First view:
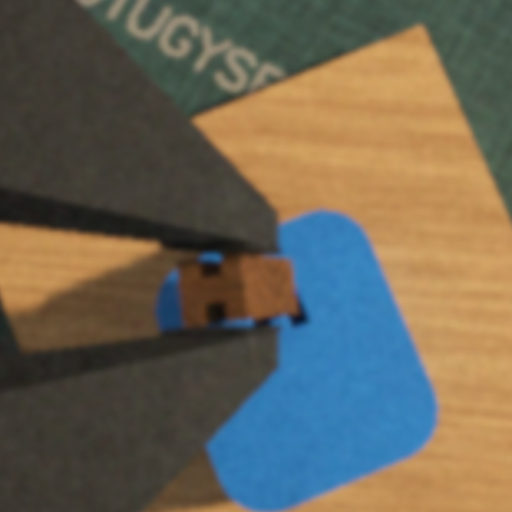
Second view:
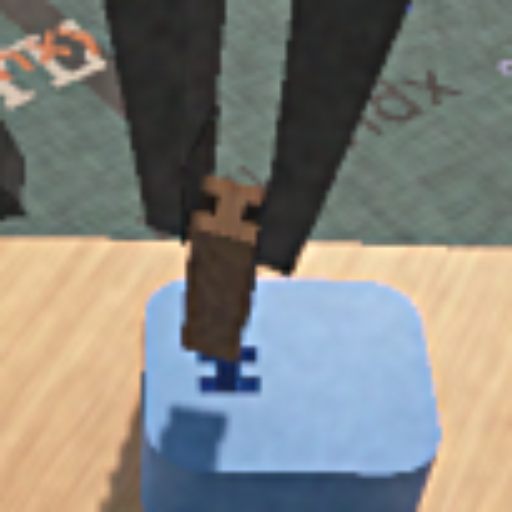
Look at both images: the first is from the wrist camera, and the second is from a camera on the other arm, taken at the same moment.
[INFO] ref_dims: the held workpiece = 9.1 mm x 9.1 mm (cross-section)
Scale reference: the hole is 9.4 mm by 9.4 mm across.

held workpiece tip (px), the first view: (268, 289)
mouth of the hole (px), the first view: (273, 307)
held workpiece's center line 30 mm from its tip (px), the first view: (218, 289)
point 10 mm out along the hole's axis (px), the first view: (271, 304)
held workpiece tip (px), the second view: (215, 331)
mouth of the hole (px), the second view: (228, 370)
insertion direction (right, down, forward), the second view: [0.01, 0.63, 0.78]
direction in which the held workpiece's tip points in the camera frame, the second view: [0.03, 0.46, 0.89]
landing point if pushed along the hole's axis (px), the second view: (212, 367)
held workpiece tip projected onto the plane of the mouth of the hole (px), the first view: (271, 292)
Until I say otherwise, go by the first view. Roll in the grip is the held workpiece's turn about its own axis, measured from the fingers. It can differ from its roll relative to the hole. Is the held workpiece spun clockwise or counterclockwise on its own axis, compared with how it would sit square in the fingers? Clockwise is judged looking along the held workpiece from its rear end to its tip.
counterclockwise
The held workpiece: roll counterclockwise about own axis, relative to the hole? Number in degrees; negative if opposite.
-16
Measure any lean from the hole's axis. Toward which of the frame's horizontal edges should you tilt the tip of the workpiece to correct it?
Toward the bottom edge
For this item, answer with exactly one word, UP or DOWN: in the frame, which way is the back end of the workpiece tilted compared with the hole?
DOWN
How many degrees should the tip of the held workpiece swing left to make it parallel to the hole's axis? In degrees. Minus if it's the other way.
+11
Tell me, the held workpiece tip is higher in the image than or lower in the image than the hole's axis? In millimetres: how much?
higher, 2.6 mm
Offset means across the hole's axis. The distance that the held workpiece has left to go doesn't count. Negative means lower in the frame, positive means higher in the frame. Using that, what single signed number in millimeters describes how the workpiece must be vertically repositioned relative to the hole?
-2.6 mm
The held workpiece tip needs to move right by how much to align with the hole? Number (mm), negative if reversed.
+0.5
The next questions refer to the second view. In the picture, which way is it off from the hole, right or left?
left
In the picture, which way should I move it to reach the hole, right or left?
right
